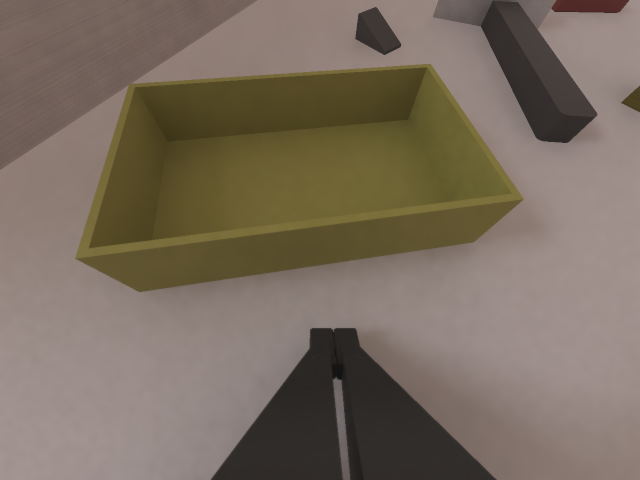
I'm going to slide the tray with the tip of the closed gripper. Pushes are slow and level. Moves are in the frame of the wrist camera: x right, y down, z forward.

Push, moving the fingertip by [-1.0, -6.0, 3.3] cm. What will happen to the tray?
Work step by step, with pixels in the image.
The push goes from [332, 335] to [313, 216].
In the image, it goes mostly up.
The center of mass is at [303, 172]. Projected to the push's height, it's at [303, 178].
The push's line passes through the center of mass.
Pushing up, through the center of mass, slides it with almost no turn.
Answer: It slides along with almost no turn.

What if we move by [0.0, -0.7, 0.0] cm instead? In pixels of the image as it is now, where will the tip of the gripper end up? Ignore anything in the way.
[332, 320]

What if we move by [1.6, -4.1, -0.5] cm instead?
[368, 249]

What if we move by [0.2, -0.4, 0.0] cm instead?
[338, 328]

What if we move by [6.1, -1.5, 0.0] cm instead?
[459, 305]

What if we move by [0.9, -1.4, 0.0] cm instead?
[351, 305]
